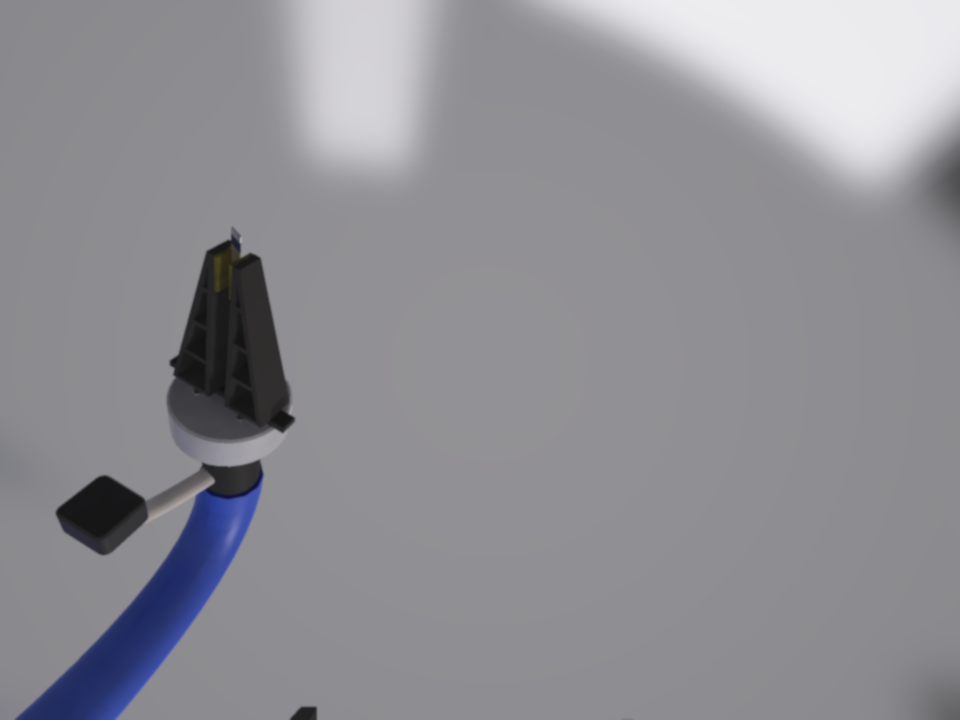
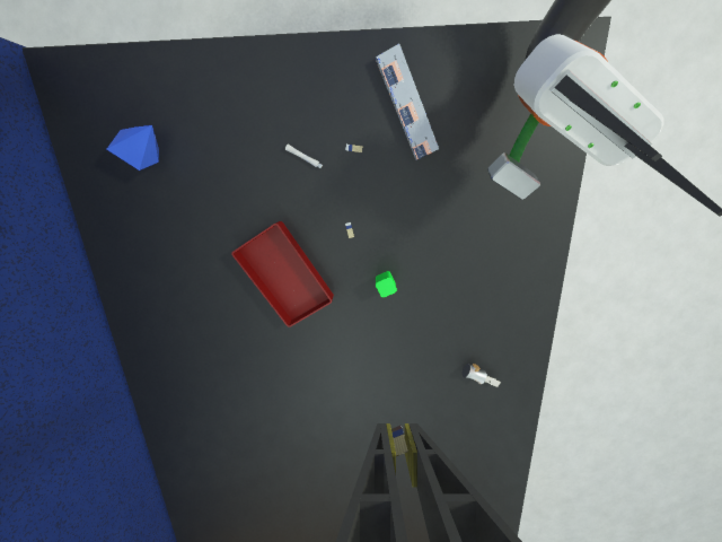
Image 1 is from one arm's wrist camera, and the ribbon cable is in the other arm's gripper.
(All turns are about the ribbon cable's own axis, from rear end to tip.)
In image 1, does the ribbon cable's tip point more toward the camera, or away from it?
Toward
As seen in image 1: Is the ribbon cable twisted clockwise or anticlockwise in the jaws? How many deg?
21.4 degrees clockwise
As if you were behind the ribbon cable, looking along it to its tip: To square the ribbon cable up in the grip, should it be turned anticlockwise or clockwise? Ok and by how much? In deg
21.4 degrees clockwise
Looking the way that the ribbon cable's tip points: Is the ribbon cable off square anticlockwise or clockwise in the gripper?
Anticlockwise
